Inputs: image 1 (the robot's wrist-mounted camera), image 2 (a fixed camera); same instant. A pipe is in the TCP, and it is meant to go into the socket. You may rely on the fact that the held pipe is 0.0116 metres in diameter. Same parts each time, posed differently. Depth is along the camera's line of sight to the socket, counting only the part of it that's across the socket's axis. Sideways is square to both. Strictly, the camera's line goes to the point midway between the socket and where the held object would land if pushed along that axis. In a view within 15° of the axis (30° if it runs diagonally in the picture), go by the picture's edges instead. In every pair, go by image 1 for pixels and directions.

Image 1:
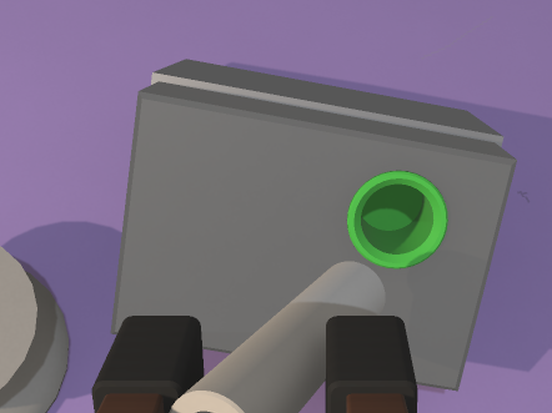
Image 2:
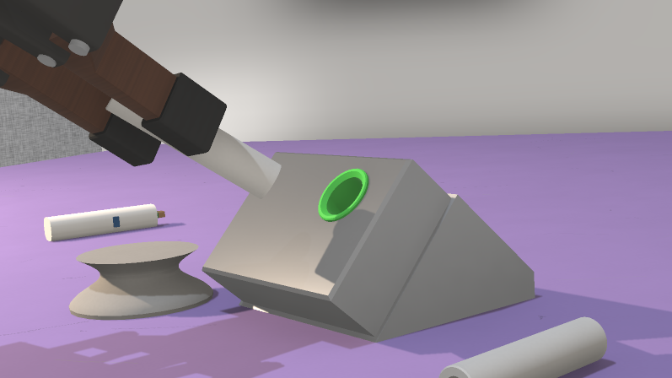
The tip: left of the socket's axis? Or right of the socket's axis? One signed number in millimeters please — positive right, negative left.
-10.7

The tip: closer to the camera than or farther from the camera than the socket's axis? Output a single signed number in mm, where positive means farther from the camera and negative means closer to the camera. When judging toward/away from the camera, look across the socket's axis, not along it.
+5.4

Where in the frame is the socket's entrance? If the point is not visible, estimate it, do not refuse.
(397, 221)

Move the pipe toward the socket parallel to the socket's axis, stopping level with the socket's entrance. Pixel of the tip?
(348, 261)

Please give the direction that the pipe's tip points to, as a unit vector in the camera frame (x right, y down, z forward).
[0.36, -0.28, 0.89]

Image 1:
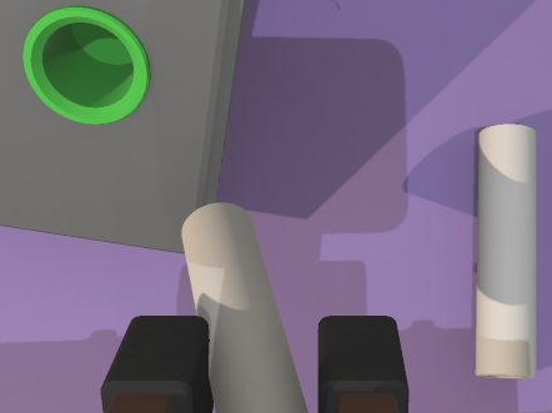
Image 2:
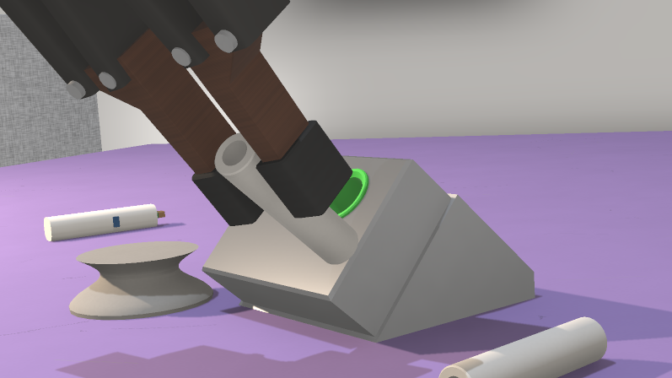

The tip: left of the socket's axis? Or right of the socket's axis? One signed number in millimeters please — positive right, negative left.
+26.7

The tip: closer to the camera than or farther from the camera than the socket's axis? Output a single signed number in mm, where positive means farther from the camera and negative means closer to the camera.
+15.3

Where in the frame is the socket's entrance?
(86, 69)

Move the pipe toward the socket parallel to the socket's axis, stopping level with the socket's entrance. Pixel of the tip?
(221, 206)

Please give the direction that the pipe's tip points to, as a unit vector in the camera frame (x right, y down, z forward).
[-0.25, -0.67, 0.70]

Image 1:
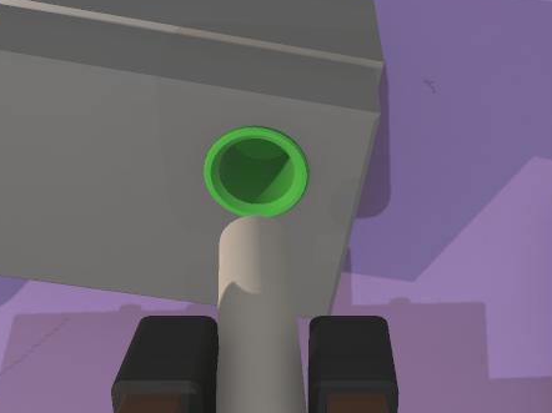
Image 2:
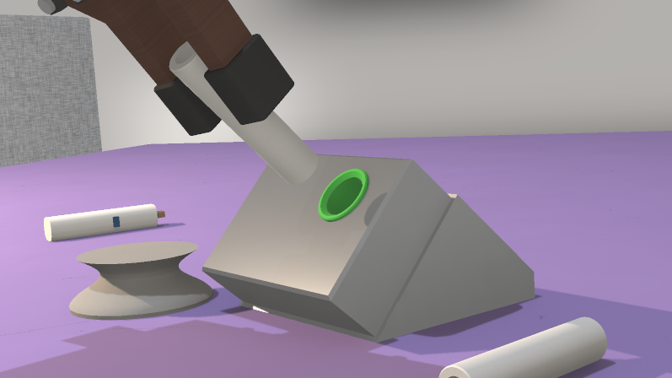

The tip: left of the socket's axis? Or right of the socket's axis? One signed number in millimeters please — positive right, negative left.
+1.1

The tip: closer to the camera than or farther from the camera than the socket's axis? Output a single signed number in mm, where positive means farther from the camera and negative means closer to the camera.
+3.1

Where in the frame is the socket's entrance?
(256, 175)

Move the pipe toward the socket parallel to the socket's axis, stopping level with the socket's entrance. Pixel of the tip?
(260, 191)

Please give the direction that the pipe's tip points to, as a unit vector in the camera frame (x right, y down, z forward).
[-0.09, -0.58, 0.81]

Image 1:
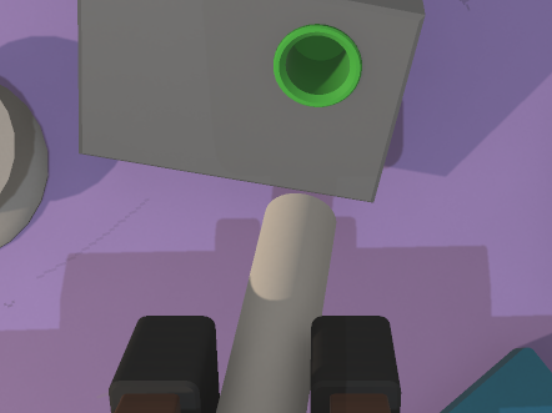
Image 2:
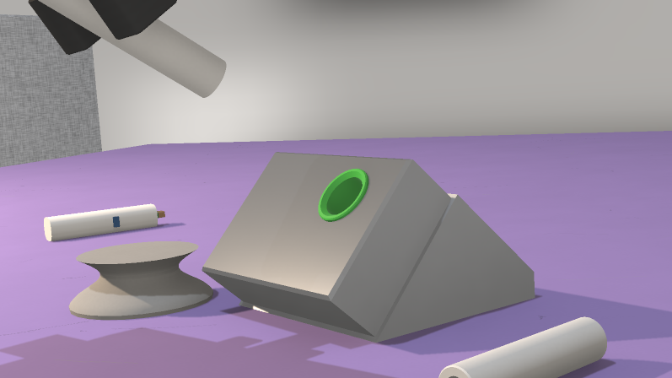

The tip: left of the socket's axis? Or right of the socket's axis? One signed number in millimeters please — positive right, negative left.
-0.9

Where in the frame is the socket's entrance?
(317, 68)

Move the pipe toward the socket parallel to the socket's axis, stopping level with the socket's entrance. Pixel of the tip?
(313, 68)

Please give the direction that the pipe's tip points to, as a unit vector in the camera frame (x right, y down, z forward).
[0.13, -0.73, 0.67]
